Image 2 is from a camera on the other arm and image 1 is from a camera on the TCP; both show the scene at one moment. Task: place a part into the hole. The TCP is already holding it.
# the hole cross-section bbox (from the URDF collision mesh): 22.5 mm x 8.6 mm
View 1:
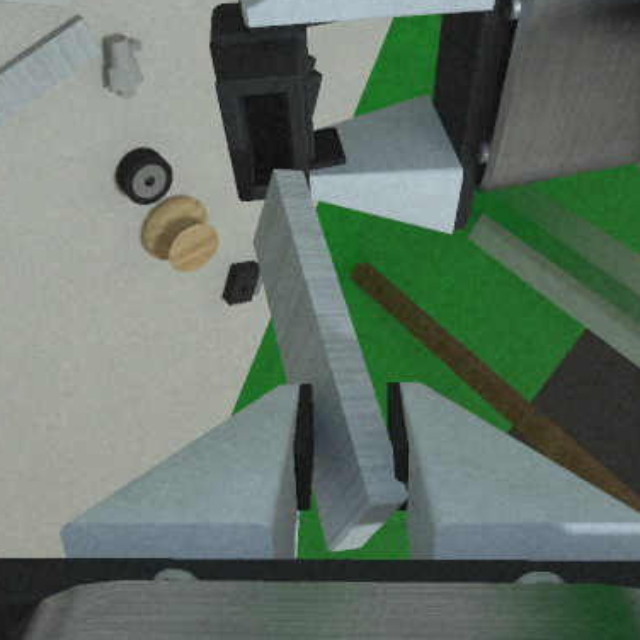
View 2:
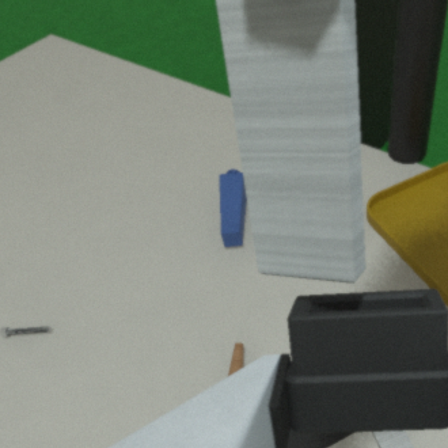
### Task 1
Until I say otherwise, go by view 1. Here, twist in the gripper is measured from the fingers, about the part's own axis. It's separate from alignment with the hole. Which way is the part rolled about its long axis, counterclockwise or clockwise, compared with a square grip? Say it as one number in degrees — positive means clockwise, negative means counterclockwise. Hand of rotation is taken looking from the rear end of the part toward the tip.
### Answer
20

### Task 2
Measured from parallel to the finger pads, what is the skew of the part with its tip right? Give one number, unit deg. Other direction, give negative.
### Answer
-14

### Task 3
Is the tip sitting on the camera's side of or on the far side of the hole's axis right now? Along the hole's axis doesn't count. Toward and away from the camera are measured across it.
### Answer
far side

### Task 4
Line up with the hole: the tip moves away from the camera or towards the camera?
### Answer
towards

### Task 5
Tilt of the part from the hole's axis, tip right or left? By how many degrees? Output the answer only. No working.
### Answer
left, 10°

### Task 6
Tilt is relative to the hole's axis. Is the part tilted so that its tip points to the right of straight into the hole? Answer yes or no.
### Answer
no

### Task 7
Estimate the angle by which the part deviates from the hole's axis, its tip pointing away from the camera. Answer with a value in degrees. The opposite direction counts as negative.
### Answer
1

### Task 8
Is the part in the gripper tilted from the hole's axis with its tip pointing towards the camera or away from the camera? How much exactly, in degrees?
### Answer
away, 1°

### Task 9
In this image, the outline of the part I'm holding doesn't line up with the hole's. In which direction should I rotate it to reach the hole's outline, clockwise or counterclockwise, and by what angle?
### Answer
Counterclockwise, 20°.

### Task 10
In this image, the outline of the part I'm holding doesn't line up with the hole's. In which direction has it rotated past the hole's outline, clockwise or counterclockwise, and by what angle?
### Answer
Clockwise, 20°.

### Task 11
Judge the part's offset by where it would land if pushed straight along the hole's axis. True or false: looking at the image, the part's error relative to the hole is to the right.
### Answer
True

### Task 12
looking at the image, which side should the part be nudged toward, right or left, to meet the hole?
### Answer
left
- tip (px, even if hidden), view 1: [276, 206]
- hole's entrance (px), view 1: [267, 145]
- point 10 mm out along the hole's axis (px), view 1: [267, 181]
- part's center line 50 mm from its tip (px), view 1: [334, 415]
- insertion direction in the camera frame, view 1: [-0.03, -0.85, 0.53]
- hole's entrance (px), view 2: [366, 302]
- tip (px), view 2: [311, 273]
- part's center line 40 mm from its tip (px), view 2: [287, 33]
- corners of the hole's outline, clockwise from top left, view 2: [311, 298], [421, 293], [427, 305], [307, 311]
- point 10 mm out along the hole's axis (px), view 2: [364, 251]
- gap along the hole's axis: 6.4 mm
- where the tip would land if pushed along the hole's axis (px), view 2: [314, 305]
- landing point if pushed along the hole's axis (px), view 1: [275, 184]
